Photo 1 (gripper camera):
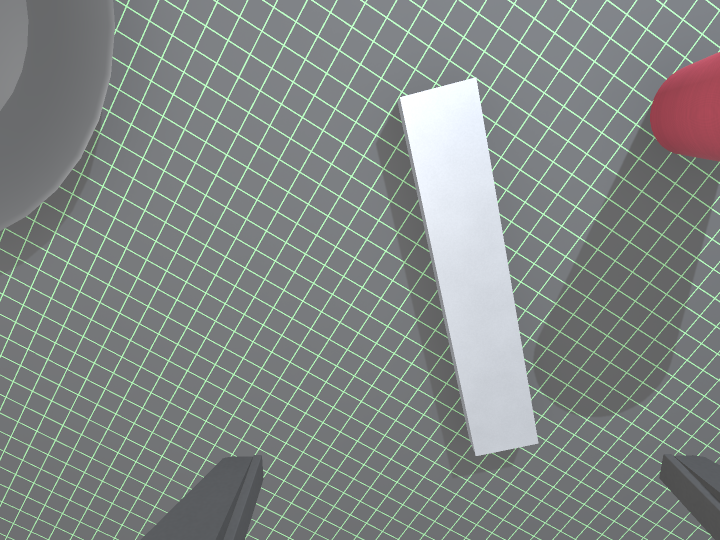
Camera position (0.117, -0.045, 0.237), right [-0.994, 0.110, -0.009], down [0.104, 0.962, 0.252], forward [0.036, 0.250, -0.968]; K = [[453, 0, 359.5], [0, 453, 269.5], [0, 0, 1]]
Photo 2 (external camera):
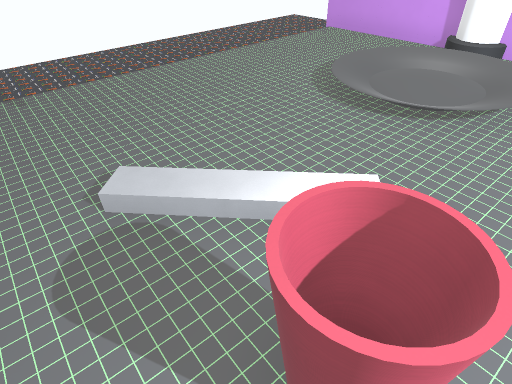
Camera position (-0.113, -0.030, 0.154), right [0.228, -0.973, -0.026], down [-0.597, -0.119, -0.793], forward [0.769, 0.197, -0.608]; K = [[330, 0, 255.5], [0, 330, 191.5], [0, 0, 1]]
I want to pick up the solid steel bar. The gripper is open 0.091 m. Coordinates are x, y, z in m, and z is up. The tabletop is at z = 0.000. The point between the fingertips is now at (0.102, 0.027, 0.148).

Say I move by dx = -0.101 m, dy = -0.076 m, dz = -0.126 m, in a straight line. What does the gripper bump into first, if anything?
The cup
